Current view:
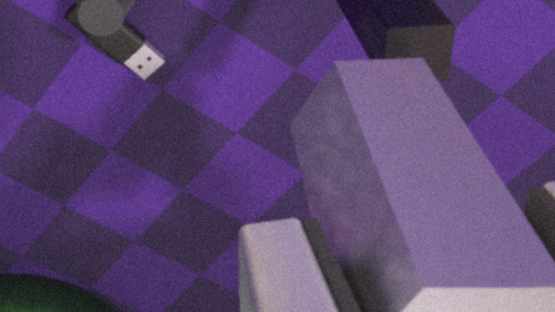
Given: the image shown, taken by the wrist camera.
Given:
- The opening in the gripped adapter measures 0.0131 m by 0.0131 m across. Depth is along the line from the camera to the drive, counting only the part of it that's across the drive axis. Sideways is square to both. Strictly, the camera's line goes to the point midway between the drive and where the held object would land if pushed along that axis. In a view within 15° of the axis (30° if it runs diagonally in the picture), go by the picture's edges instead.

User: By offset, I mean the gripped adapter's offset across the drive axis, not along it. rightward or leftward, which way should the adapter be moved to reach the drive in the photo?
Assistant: rightward
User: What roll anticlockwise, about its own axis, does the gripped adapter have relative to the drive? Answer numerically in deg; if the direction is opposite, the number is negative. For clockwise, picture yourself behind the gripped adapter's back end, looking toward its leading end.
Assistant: 0
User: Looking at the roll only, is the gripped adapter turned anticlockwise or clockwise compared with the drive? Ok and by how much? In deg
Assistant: 0°
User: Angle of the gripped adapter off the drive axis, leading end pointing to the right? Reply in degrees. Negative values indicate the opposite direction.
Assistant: 2
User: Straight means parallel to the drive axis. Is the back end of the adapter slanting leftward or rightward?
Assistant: It slants leftward.
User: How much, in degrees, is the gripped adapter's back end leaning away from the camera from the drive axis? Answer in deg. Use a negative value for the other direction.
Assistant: -3
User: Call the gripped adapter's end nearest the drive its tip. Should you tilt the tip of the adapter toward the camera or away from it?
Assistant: toward
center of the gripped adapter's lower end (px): (372, 120)
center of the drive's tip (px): (418, 55)
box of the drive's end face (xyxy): [381, 24, 456, 85]
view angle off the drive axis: 37°
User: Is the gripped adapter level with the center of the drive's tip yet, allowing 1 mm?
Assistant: no
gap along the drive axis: 11.0 mm
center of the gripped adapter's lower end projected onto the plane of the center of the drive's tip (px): (355, 86)
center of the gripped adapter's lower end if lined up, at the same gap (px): (440, 87)
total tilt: 3°
